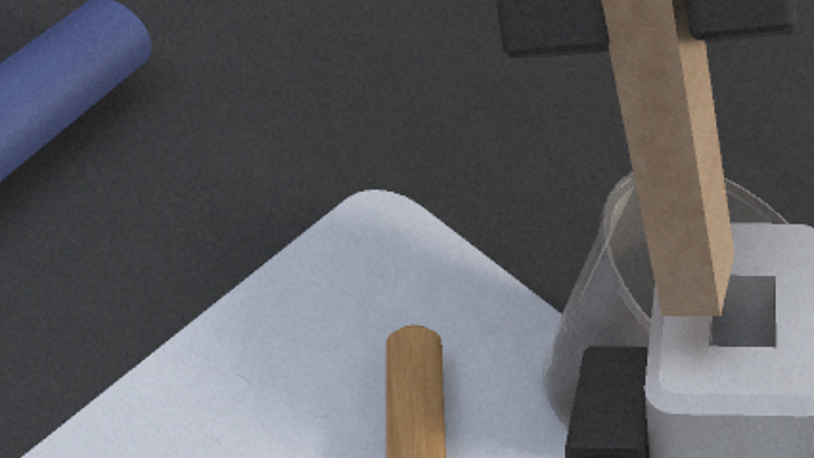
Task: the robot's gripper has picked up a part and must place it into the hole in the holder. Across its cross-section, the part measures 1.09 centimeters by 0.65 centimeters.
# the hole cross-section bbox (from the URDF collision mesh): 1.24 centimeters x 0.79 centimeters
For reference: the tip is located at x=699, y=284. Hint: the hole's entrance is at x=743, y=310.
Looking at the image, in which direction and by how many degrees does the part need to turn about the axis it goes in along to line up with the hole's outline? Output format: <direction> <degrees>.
counterclockwise 7
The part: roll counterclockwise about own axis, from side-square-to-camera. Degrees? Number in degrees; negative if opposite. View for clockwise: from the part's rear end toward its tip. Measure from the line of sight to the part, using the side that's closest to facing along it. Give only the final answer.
-15
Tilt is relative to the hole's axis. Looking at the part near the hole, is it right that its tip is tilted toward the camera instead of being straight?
Yes
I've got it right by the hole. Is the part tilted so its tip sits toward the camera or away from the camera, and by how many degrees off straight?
Tip toward the camera, 5°
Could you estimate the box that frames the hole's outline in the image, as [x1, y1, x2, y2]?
[708, 275, 776, 347]
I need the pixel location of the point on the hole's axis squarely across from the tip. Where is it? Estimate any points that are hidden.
x=744, y=249
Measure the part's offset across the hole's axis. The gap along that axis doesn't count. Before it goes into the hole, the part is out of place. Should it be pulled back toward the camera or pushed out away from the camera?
Pushed out
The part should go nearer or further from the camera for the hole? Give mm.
Further, 5.9 mm.
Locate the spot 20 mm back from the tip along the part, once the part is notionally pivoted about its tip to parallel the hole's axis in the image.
x=696, y=135
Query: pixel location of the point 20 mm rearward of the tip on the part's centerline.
x=672, y=127
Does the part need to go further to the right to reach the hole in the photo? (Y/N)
Y
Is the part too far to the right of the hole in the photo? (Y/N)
N
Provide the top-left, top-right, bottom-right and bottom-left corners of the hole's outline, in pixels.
x=712, y=275, x=775, y=276, x=776, y=347, x=708, y=346
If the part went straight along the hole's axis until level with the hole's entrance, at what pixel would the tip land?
x=700, y=345
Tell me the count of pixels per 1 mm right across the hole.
8.3
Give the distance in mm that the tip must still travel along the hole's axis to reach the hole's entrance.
9.7 mm
